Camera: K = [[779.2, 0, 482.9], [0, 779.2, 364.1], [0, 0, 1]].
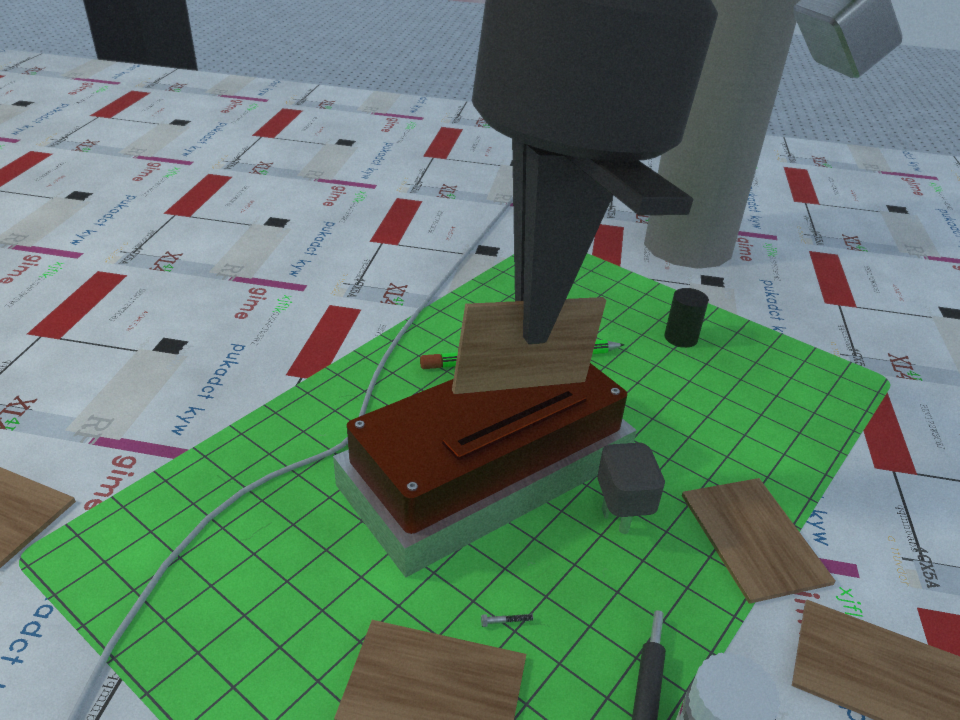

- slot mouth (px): [517, 416]
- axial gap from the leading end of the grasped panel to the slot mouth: 18 mm
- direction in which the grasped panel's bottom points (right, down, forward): [-0.15, 0.83, 0.53]
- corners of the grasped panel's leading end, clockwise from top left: [451, 390], [582, 378], [584, 382], [454, 394]

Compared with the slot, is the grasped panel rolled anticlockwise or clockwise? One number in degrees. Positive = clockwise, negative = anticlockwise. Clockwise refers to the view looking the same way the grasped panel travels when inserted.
15

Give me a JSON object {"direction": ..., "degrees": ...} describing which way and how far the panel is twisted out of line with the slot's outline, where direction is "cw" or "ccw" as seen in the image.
{"direction": "cw", "degrees": 15}
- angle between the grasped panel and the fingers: 0°
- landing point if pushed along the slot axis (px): [517, 416]
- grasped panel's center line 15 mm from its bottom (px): [526, 358]
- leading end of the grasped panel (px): [520, 386]

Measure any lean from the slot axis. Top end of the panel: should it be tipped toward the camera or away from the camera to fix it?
toward

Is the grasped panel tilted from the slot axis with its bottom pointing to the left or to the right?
left
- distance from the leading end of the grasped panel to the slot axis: 0 mm
